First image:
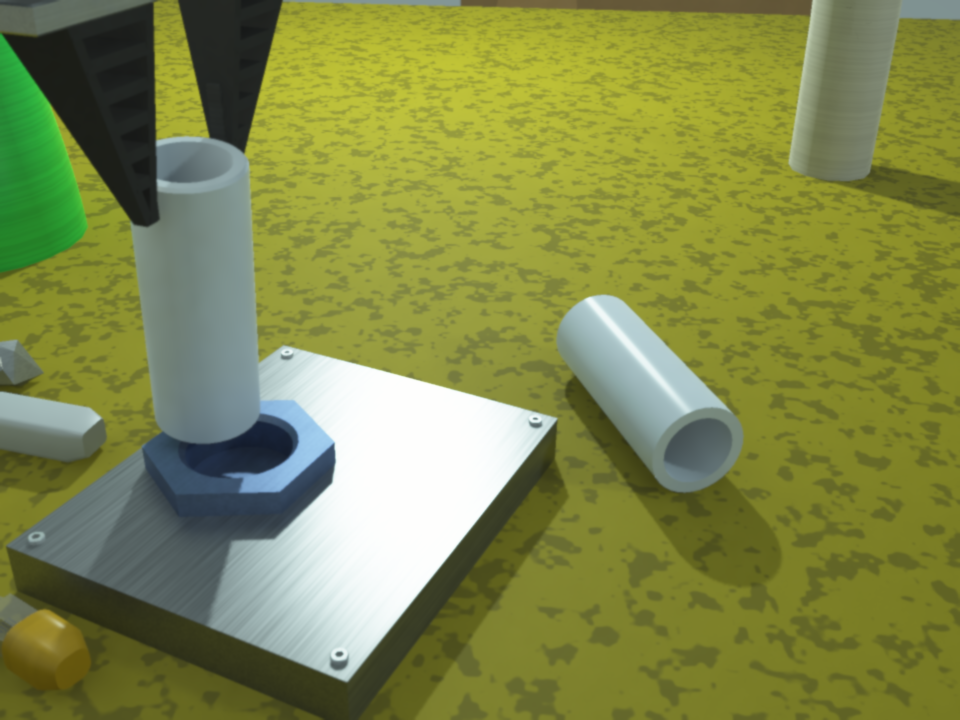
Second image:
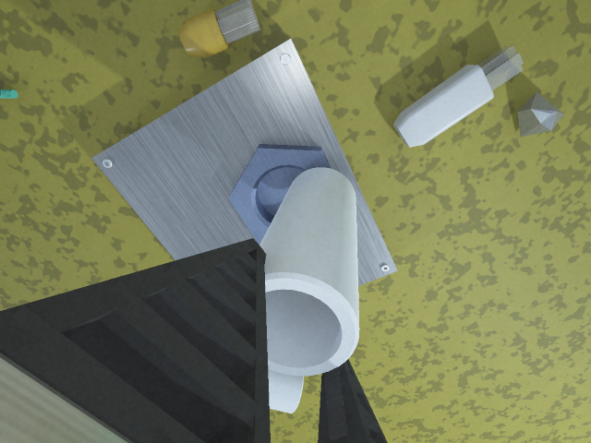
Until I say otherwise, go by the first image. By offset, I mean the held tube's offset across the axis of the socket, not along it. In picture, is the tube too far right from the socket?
No

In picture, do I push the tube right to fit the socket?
Yes

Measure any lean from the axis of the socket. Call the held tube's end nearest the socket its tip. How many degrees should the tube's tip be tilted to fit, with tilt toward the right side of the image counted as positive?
2°

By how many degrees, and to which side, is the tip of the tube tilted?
2° to the left

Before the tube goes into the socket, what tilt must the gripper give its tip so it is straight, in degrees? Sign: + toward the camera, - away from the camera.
+8°

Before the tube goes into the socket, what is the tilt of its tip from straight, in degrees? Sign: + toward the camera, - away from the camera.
-8°

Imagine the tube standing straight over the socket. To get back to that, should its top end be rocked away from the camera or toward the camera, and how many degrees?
Away from the camera, 8 degrees.

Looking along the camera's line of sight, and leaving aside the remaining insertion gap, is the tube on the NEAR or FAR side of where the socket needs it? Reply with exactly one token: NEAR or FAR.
FAR

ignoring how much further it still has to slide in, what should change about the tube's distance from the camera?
make it closer
